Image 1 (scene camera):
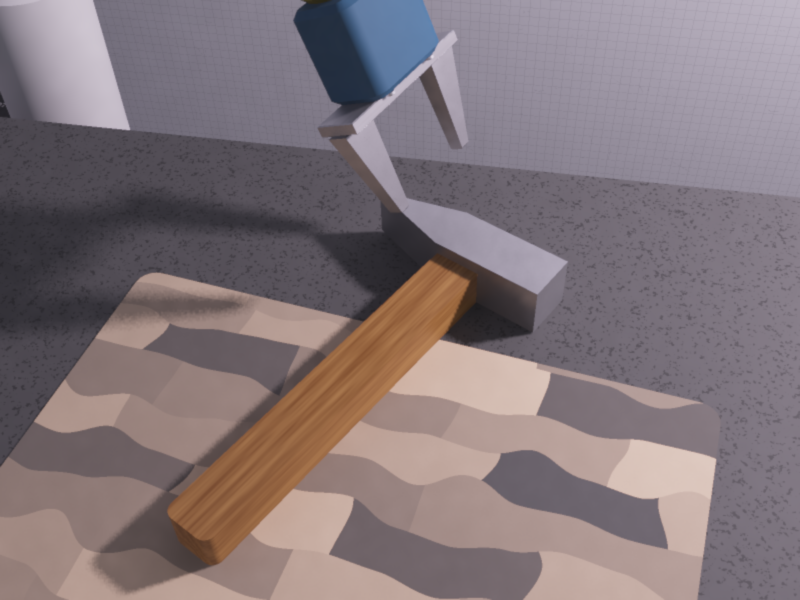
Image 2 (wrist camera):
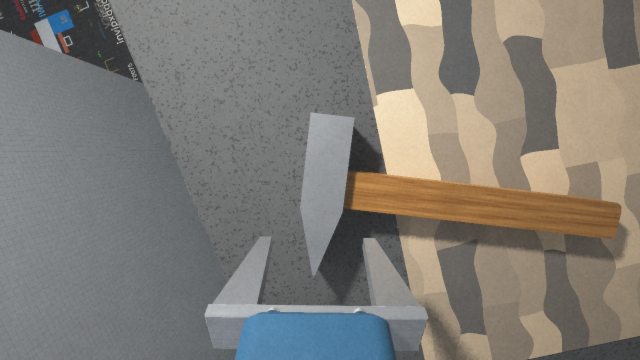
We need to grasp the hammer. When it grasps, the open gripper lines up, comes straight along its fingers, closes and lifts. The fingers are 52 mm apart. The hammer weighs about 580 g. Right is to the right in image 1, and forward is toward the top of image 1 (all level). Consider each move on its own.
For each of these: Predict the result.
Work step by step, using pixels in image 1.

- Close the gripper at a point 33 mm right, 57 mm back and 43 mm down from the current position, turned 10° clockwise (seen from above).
Open fingertips: (466, 346) and (531, 287)
Their height above the table: 11 mm
Way in: a finger hits the hammer at (516, 254).
Answer: A finger hits the hammer on the way in.

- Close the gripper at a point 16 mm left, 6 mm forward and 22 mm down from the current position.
Open fingertips: (374, 232) and (427, 176)
Their height above the table: 32 mm
Way in: clear.
Between the pads: nothing. They close 3 mm short of it.
Answer: The fingers miss it, and close on air.
